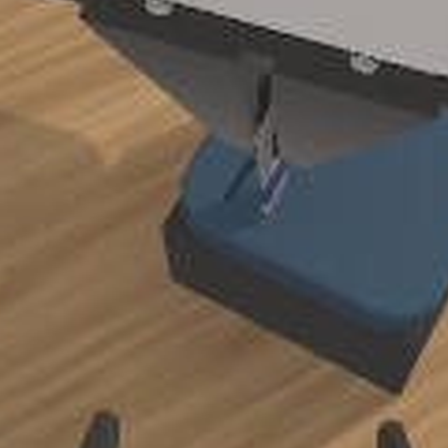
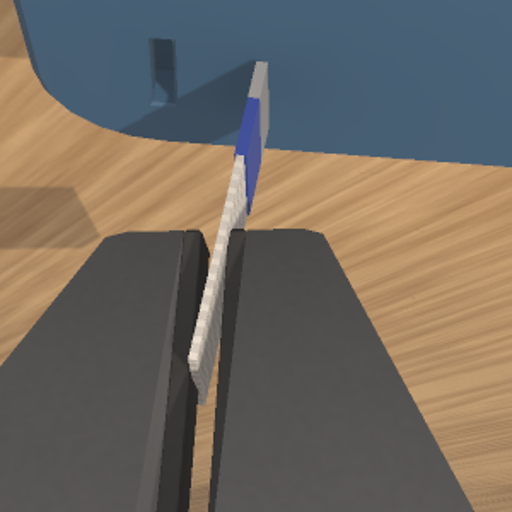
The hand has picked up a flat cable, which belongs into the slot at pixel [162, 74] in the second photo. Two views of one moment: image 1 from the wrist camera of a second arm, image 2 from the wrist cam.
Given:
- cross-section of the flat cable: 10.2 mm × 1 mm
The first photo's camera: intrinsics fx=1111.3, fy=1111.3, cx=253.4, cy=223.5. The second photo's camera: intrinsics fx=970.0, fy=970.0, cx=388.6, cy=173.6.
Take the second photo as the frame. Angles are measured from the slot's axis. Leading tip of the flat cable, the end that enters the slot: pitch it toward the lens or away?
Toward the lens

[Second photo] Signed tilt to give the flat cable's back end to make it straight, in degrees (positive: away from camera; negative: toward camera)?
+5°

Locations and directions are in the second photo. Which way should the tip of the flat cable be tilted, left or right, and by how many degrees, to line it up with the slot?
Left, 8 degrees

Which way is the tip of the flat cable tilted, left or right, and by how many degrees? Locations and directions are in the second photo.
Right, 8 degrees

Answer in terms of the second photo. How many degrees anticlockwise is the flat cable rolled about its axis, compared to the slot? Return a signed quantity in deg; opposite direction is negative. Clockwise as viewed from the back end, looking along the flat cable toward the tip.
5

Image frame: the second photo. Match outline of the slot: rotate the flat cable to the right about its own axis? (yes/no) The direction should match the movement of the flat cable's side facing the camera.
yes

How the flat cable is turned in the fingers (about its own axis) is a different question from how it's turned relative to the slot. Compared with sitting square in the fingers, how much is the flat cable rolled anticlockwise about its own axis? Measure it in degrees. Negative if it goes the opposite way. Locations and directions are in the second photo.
-6

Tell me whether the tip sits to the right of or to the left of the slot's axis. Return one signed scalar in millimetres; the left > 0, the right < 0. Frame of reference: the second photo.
-9.3

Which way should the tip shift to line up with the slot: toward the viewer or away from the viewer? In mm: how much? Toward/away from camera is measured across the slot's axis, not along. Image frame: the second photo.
toward, 0.2 mm
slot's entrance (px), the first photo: x=239, y=178
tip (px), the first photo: x=276, y=196
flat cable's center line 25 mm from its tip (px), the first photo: x=268, y=125
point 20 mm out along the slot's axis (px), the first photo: x=238, y=134
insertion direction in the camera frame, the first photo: [0.00, 0.41, 0.91]
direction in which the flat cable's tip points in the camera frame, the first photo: [0.08, 0.53, 0.84]
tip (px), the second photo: x=262, y=95
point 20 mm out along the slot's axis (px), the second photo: x=138, y=281
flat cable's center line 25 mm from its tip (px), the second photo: x=205, y=346
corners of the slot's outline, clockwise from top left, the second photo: x=147, y=39, x=172, y=41, x=174, y=105, x=152, y=104
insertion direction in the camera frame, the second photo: [-0.01, -0.90, 0.44]
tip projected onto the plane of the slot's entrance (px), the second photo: x=263, y=86
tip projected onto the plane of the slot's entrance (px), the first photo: x=276, y=198
